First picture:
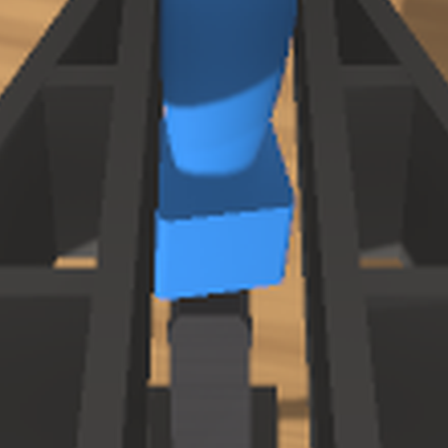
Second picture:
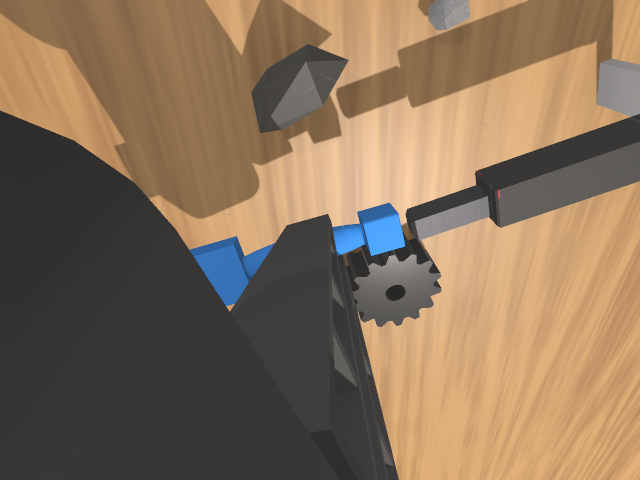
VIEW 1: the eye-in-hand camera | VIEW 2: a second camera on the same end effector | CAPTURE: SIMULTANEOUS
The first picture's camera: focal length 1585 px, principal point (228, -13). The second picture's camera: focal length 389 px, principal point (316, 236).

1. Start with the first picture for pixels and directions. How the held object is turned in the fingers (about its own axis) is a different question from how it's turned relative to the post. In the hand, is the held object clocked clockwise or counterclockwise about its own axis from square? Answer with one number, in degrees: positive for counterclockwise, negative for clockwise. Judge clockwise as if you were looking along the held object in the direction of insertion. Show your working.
Across its leading end, its midline runs from (144, 249) to (270, 233)
Square in the fingers, that would run from (143, 239) to (272, 244)
So it's rolled about 12° counterclockwise
So: 12

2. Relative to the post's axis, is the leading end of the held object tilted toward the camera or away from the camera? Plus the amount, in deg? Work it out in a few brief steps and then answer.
If it were straight, the held object would be seen about 38° from end-on
It's seen about 38° from end-on
Its back end leans 38 - 38 = 0°
So: 0 degrees

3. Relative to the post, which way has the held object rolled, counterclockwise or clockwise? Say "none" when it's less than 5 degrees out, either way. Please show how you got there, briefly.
Across its leading end, its midline runs from (144, 249) to (270, 233)
Matched to the post, that would run from (143, 239) to (272, 244)
So it's rolled about 12° counterclockwise
So: Counterclockwise

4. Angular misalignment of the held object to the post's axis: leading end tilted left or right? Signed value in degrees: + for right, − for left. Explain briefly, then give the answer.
Leading end at (207, 241)
30 mm back along its center line: (228, 21)
If it were straight, that would be at (204, 20)
The difference has a component of 23.5 px right
At about 11.77 px/mm, that's 23.5 / 11.77 = 2.0 mm
Its back end leans asin(2.0 / 30) = 4° that way, so its leading end points left
So: -4

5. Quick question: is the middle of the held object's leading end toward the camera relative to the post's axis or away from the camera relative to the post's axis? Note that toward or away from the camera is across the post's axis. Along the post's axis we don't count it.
Away

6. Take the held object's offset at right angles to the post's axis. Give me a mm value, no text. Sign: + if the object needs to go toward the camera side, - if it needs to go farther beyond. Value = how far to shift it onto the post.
3.6
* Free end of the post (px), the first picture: (209, 291)
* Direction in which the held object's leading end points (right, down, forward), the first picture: [-0.07, 0.73, 0.68]
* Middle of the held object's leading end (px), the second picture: (397, 223)
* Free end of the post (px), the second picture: (409, 225)
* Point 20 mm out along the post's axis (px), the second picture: (353, 245)
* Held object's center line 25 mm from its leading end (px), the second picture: (327, 243)
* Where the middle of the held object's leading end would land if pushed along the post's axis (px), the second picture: (406, 220)
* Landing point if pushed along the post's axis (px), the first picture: (208, 262)

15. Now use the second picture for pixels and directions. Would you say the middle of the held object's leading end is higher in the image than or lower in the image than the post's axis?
Higher

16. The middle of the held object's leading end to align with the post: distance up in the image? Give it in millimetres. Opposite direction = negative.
-1.9
